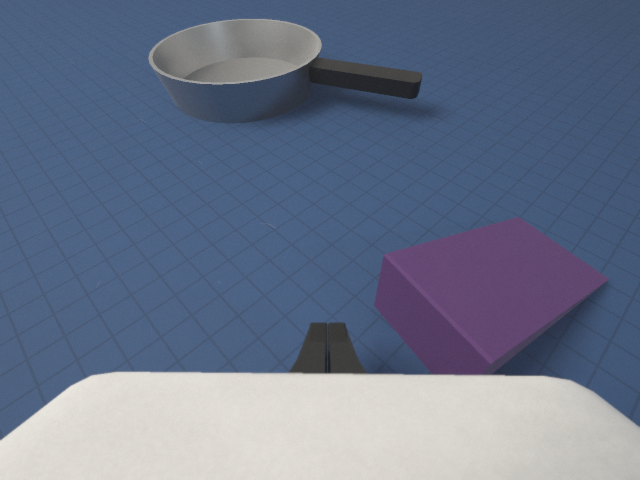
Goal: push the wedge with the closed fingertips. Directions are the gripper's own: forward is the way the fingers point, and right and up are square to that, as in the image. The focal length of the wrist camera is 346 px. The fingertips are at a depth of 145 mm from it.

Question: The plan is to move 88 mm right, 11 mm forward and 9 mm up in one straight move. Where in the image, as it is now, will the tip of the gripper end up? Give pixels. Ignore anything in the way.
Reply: (528, 305)

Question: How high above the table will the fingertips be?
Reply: 30 mm

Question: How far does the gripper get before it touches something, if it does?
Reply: About 34 mm
